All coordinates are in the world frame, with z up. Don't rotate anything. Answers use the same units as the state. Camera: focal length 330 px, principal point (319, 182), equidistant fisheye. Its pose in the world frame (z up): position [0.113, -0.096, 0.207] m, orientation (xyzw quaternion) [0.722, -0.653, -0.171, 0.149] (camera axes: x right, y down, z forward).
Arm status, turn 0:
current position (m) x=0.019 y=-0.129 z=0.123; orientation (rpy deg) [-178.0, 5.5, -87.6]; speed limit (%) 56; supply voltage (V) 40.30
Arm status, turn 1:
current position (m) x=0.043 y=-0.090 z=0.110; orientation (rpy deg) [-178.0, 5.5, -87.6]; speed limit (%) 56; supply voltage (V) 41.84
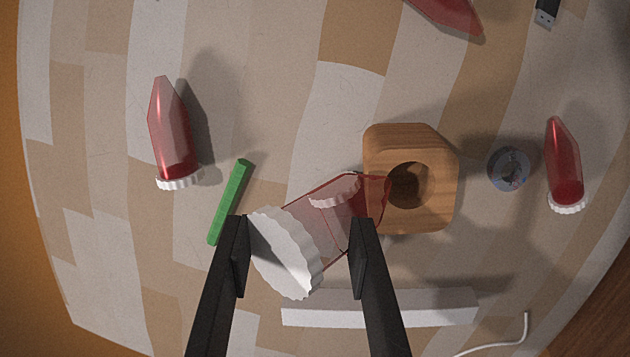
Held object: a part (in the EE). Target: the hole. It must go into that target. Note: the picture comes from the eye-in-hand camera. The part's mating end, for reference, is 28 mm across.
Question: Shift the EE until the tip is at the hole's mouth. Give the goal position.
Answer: x=0.035 y=-0.107 z=0.095

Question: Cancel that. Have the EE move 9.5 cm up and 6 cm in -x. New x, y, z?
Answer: x=-0.017 y=-0.090 z=0.205
